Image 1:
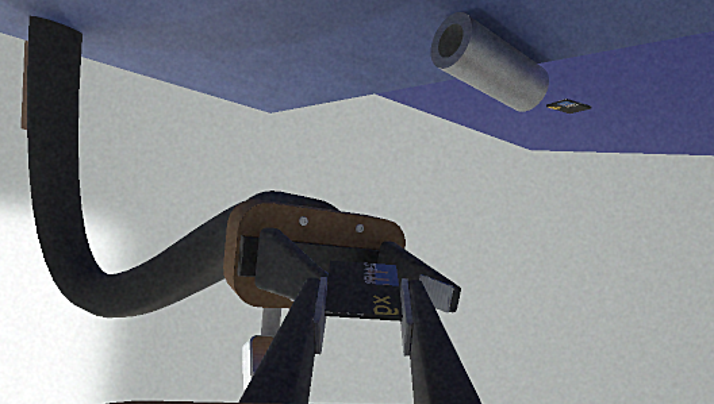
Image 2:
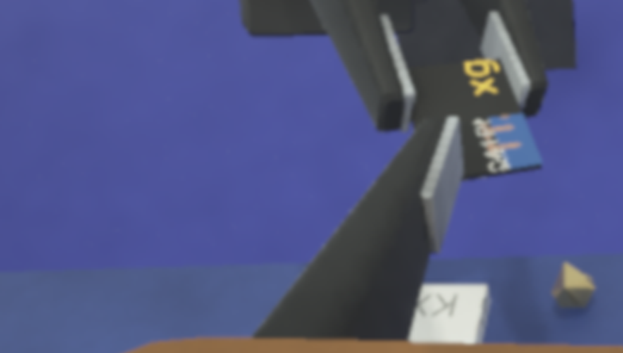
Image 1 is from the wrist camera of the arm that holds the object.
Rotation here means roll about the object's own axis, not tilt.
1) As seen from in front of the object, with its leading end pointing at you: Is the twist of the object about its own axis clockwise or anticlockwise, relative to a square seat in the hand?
anticlockwise
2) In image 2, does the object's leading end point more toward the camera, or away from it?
toward
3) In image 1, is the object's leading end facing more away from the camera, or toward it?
away
